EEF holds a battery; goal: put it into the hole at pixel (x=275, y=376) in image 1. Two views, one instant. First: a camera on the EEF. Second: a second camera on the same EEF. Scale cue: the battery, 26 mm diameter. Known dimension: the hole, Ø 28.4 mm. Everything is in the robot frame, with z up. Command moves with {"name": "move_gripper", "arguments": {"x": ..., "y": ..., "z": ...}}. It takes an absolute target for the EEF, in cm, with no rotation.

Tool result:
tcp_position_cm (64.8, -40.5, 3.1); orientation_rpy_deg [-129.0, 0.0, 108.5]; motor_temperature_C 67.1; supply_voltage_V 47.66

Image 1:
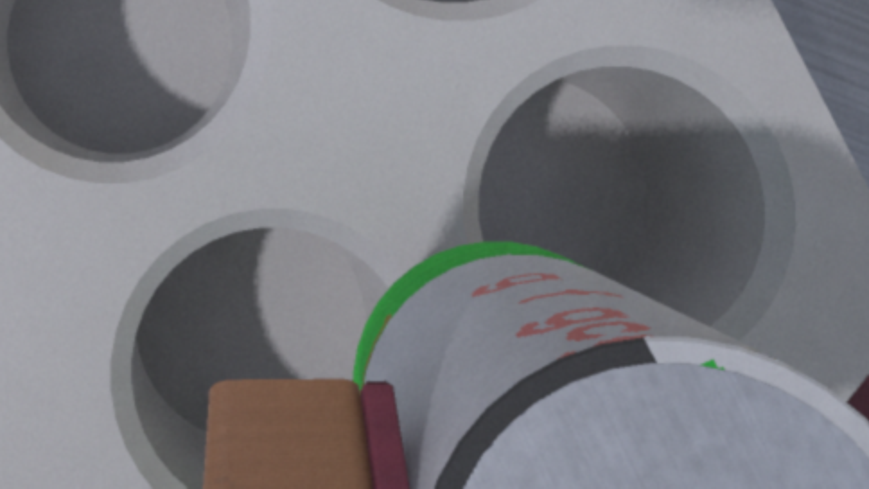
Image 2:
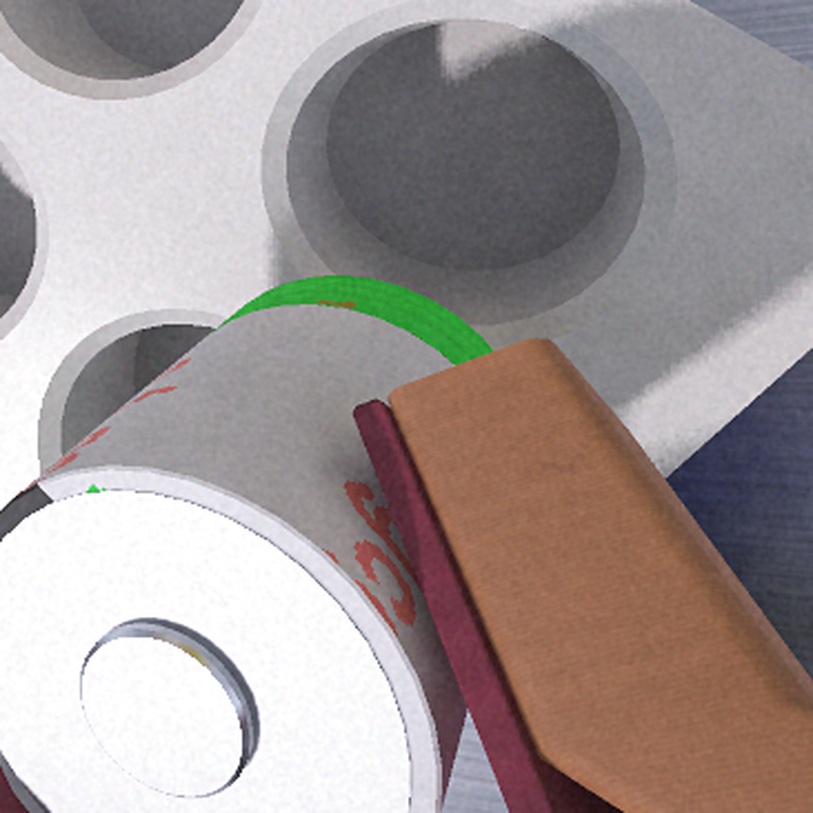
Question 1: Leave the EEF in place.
{"name": "move_gripper", "arguments": {"x": 64.8, "y": -40.5, "z": 3.1}}
